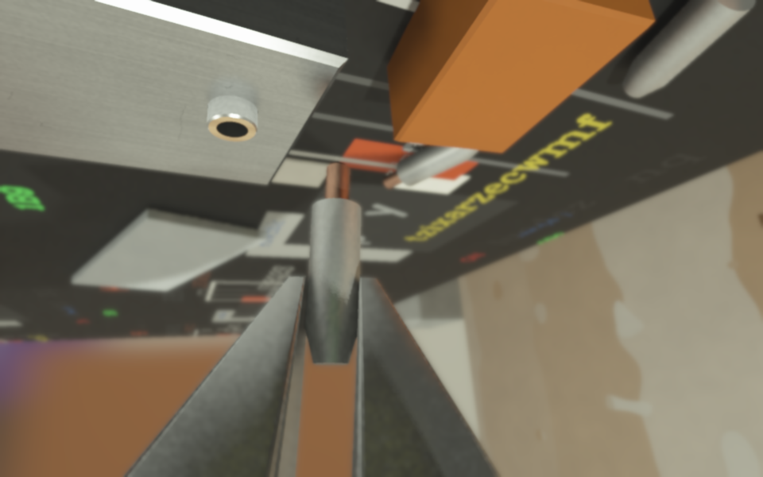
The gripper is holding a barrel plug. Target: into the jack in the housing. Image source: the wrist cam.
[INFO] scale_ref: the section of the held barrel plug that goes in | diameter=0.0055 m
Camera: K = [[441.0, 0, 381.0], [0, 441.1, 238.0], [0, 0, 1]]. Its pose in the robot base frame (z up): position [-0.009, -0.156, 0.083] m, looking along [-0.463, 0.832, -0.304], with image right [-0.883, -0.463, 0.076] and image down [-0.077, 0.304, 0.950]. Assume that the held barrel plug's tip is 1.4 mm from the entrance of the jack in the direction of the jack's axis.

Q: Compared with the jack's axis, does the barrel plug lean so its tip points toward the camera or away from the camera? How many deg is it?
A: away, 2°
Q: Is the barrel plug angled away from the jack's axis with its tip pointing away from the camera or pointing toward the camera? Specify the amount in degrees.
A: away, 2°
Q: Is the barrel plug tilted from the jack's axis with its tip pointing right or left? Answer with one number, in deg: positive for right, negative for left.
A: 5
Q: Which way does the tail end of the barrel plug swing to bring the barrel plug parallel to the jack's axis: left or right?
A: right
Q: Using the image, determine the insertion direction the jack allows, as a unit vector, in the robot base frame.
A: [0.00, 0.00, -1.00]
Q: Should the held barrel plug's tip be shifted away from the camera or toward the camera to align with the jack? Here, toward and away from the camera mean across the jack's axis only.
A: toward
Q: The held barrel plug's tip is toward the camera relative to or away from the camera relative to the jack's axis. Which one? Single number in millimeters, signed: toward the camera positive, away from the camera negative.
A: -12
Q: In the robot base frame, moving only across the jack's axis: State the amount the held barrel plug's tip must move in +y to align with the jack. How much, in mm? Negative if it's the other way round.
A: -5
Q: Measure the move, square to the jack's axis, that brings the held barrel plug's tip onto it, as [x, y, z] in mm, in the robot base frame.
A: [24.9, -5.0, 0.0]
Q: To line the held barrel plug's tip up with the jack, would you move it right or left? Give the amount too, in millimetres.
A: left, 22 mm
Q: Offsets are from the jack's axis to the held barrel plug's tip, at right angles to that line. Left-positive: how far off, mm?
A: -22 mm
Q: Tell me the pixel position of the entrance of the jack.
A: (232, 129)
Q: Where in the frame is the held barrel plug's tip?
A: (338, 165)
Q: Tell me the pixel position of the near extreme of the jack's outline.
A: (230, 121)
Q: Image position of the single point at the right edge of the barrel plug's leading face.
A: (346, 166)
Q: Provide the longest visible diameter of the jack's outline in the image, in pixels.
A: 32 px
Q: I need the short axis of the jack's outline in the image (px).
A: 16 px
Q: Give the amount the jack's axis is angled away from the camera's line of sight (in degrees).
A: 59°
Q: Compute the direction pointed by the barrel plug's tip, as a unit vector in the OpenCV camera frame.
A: [0.00, -0.94, 0.35]
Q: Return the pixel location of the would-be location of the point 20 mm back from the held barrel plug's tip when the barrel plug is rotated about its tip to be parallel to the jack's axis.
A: (342, 247)
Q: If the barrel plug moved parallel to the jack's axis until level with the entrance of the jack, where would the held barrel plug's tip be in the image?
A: (338, 160)
